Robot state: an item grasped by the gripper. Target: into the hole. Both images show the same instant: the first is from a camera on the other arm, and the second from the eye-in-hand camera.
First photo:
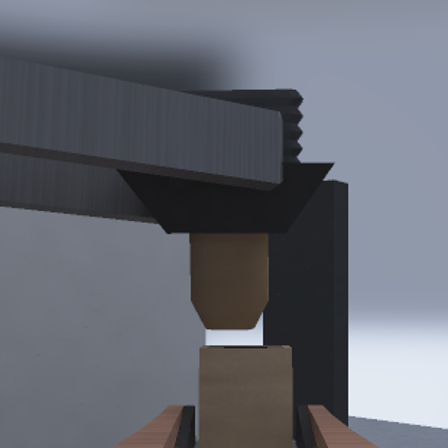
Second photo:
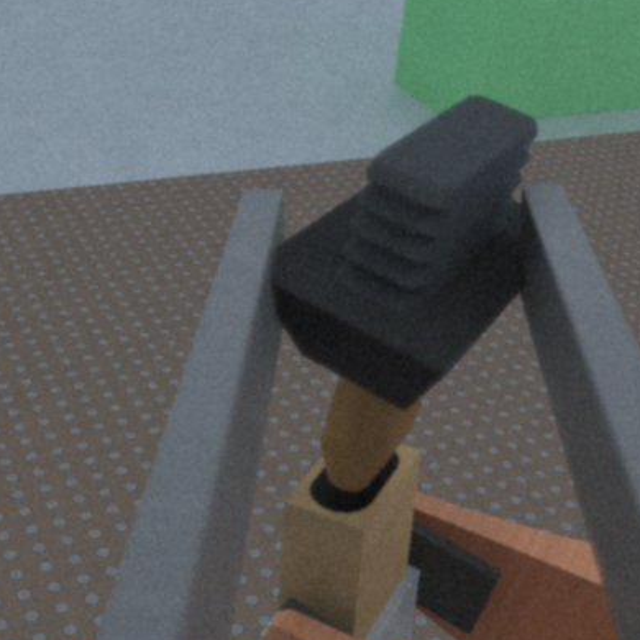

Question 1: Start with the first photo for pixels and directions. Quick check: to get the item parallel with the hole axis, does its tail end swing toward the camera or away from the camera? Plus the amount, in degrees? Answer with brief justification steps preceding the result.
If it were straight, the item would be seen about 89° from end-on
It's seen about 78° from end-on
Its tail end leans 89 - 78 = 11° toward the camera, so its leading end points away from the camera
Answer: Away, 11 degrees
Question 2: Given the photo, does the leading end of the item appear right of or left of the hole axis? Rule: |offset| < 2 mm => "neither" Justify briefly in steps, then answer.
Leading end at [229, 327], hole at [245, 346]
Gap along the axis ≈ 4.1 mm
Pushed straight in, it lands at [229, 347]
Its miss has a component of 15.7 px left
Scale that way ≈ 4.72 px/mm
Offset = 15.7 / 4.72 = 3.3 mm
Answer: Left
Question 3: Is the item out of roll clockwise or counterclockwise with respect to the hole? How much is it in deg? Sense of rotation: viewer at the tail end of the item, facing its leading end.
Clockwise, 3 degrees
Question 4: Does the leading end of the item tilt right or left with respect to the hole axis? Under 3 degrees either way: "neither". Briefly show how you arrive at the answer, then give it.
Leading end at [229, 327]
30 mm back along its center line: [228, 182]
If it were straight, that would be at [230, 185]
The difference has a component of 1.4 px left
At about 4.82 px/mm, that's 1.4 / 4.82 = 0.3 mm
Its tail end leans asin(0.3 / 30) = 1° that way, so its leading end points right
Answer: neither
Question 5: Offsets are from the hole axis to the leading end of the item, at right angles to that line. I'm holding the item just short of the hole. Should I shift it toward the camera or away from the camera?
I should shift it away from the camera.
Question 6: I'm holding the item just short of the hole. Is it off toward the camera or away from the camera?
It's off toward the camera.
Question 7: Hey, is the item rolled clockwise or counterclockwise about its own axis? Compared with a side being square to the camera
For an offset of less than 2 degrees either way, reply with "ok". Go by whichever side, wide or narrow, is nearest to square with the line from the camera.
Clockwise
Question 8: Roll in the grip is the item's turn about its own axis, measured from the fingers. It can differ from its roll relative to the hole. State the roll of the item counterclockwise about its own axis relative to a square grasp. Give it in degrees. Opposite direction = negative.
-28
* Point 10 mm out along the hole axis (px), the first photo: [245, 299]
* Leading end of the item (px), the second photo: [357, 465]
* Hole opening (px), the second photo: [355, 474]
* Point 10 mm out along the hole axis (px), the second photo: [361, 410]
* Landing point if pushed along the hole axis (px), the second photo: [354, 491]
